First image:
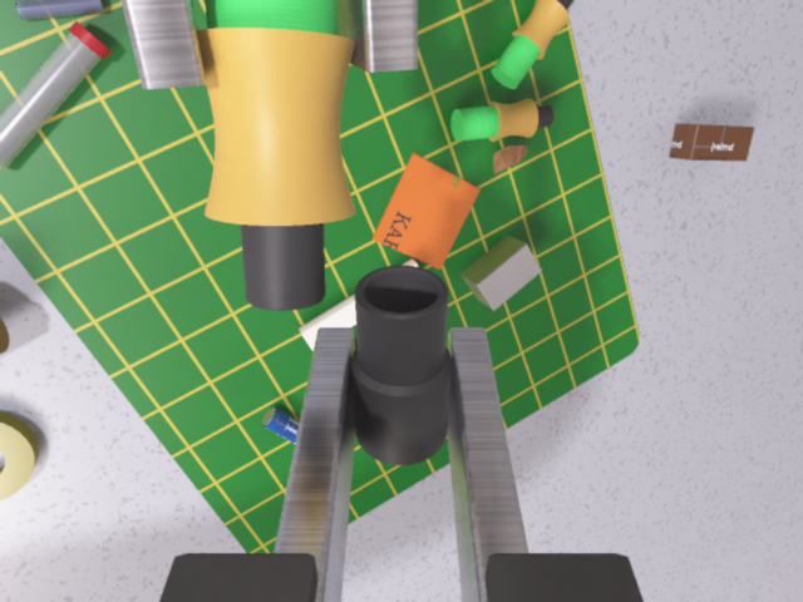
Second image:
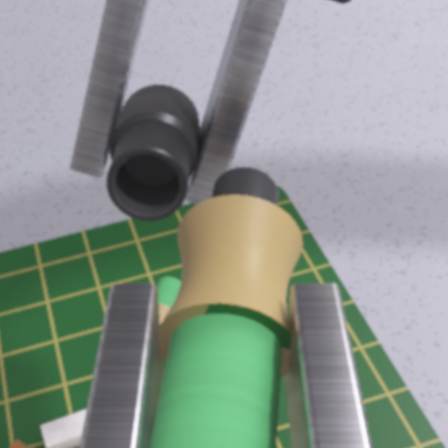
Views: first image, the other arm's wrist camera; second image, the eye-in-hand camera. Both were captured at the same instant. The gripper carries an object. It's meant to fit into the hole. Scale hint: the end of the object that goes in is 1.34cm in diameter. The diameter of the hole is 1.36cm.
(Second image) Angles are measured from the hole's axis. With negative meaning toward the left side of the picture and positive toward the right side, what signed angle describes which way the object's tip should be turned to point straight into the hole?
-5°

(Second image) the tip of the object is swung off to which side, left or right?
right

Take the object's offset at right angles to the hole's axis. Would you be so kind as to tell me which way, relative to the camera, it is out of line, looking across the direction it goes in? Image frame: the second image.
Toward the camera

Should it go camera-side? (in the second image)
No.

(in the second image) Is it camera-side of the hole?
Yes.

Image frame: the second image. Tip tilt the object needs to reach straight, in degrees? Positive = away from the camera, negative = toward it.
+16°

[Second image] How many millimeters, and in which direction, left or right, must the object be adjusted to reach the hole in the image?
20.5 mm, left

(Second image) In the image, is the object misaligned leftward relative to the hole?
No
